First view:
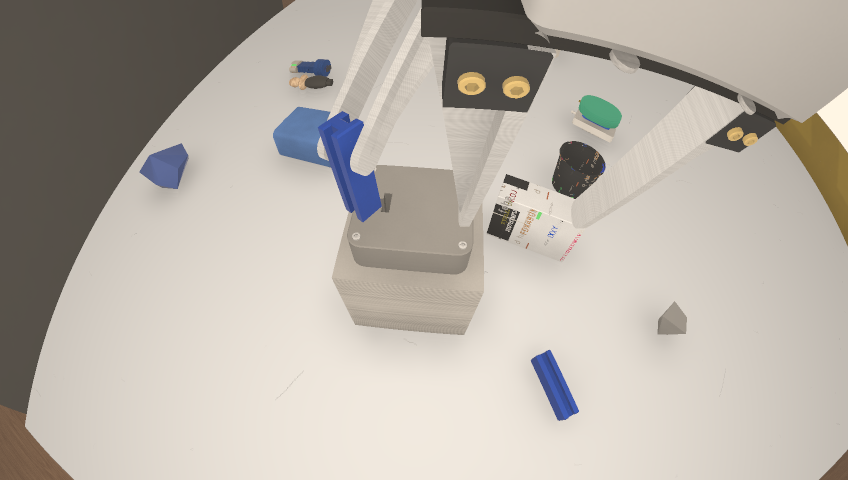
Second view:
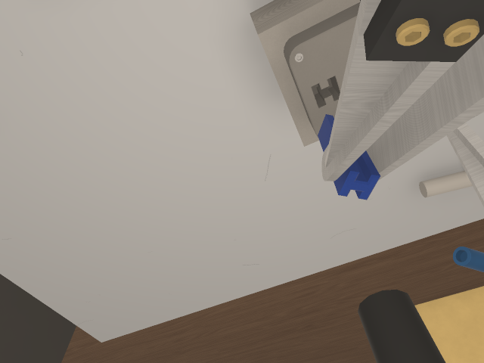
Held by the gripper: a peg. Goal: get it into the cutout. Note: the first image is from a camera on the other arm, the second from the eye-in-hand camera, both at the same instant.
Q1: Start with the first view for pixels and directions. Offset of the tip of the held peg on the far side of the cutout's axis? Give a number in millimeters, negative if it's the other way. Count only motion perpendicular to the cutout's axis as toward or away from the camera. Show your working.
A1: The first view: leading end at (364, 208), cutout at (378, 201)
The second view: leading end at (332, 126), cutout at (326, 92)
Let g be the gap along the axis, d the offset away from the first view's camera, and s the offset to the right in the first view
s ≈ -8.1 mm
In the first view it looks -2.5 mm out along the axis: 0.65 g + 0.76 d + 0.03 s = -2.5
In the second view it looks 16.3 mm out along the axis: 0.43 g - 0.9 d - 0.03 s = 16.3
Solving: g = 11.2 mm, d = -12.5 mm
So: -12.5

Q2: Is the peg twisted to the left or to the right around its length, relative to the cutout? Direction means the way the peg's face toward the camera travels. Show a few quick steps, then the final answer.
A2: Across its leading end, its midline runs from (355, 215) to (372, 202)
Matched to the cutout, that would run from (361, 217) to (366, 200)
So it's rolled about 37° to the left
So: left

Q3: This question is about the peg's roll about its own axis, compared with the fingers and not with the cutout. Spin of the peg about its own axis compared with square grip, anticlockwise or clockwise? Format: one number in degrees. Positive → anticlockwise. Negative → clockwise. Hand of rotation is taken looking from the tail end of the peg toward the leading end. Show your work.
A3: Across its leading end, its midline runs from (355, 215) to (372, 202)
Square in the fingers, that would run from (357, 216) to (370, 201)
So it's rolled about 10° clockwise
So: -10

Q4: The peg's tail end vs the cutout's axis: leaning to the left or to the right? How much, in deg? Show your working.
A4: Leading end at (364, 208)
50 mm back along its center line: (341, 128)
If it were straight, that would be at (349, 127)
The difference has a component of 8.3 px to the left
At about 2.6 px/mm, that's 8.3 / 2.6 = 3.2 mm
Its tail end leans asin(3.2 / 50) = 4° that way, so its leading end points to the right
So: left, 4 degrees

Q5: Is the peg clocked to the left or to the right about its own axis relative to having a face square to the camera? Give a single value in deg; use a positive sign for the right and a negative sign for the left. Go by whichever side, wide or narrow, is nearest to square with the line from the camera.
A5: 29
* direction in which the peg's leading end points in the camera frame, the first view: [0.05, 0.56, 0.82]
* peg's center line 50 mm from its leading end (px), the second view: (357, 182)
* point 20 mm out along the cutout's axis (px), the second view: (337, 106)
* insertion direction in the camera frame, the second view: [-0.04, -0.58, 0.81]
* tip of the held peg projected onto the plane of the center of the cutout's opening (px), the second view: (327, 118)
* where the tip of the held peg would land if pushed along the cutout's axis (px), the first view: (366, 222)

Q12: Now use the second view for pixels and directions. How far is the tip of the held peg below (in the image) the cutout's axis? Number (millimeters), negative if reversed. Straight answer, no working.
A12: 14.6

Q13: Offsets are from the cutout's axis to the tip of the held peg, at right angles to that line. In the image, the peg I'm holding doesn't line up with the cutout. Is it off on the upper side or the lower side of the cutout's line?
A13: lower
